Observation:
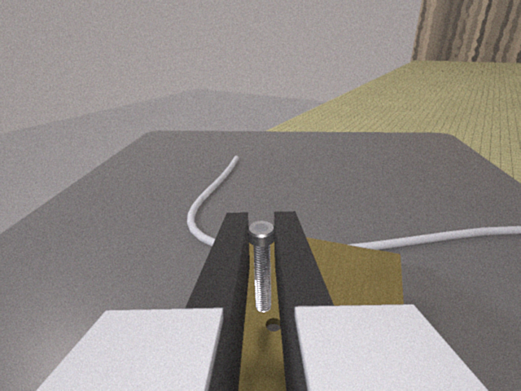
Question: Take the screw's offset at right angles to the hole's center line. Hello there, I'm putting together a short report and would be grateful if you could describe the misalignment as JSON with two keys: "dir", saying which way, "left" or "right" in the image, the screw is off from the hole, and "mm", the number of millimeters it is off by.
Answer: {"dir": "left", "mm": 3.8}
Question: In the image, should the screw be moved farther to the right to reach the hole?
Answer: Yes
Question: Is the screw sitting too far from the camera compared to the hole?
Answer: Yes
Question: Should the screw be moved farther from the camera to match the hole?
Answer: No
